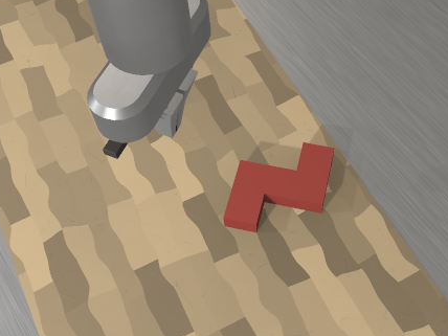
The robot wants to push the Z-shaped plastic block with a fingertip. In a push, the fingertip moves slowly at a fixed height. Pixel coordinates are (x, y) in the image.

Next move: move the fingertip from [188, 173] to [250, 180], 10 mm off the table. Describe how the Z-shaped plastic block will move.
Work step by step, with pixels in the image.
In the image, it goes mostly right.
The center of mass is at [280, 186].
The push's line passes through the center of mass.
Pushing right, through the center of mass, slides it with almost no turn.
Answer: It slides along with almost no turn.
